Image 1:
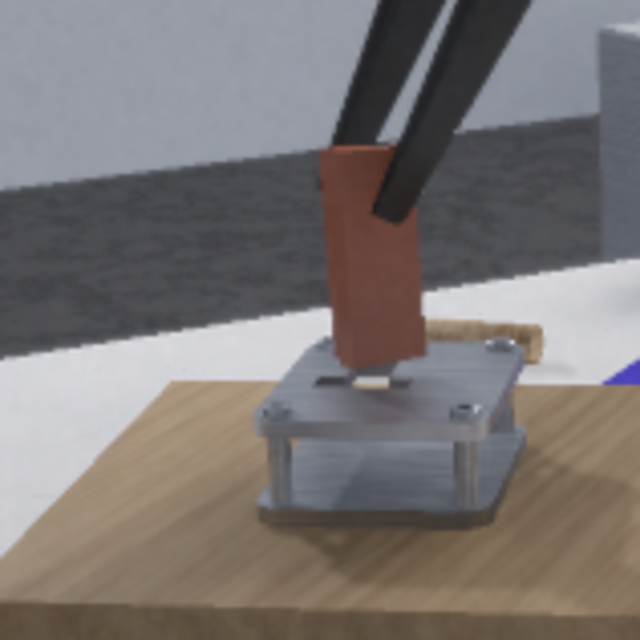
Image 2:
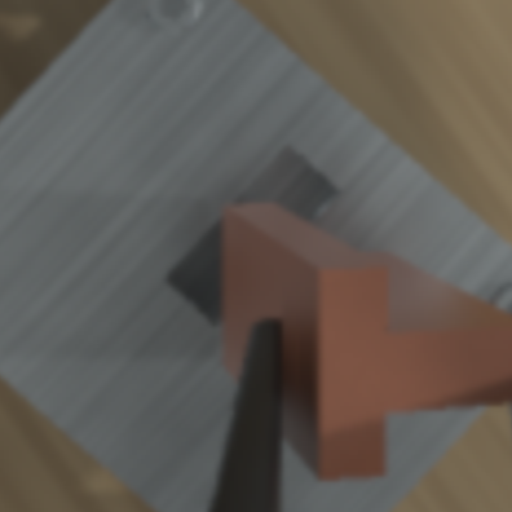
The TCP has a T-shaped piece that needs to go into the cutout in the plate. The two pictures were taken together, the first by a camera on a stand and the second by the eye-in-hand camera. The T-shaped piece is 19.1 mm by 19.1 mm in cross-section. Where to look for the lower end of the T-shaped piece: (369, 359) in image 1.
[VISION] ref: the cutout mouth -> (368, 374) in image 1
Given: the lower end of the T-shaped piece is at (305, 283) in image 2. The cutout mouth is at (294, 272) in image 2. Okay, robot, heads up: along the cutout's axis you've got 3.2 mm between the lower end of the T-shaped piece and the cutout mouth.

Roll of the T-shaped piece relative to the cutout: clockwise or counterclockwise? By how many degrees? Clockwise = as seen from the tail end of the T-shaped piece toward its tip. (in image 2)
counterclockwise, 42°

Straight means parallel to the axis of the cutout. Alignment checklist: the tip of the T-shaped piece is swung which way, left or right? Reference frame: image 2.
left

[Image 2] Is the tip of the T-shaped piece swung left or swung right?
It's swung left.

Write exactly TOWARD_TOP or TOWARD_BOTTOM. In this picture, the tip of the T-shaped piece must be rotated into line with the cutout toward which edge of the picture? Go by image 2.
TOWARD_BOTTOM

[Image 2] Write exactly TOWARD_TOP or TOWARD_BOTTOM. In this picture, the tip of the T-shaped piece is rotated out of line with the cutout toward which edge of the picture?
TOWARD_TOP

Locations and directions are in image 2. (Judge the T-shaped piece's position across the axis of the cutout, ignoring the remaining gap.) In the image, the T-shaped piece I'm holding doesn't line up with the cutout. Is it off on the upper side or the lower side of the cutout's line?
lower

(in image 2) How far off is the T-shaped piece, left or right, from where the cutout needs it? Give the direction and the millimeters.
1.0 mm right

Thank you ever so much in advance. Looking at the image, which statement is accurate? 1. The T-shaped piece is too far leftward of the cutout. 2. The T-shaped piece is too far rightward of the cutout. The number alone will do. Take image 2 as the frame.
2
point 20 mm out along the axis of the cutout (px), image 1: (365, 288)
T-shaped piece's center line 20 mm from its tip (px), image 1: (362, 271)
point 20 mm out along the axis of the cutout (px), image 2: (311, 296)
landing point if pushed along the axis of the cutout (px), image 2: (302, 280)
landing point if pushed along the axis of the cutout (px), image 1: (369, 373)

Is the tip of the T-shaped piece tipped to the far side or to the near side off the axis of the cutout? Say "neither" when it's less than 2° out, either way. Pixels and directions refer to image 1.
near side

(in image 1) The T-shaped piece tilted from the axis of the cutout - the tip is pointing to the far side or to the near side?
near side
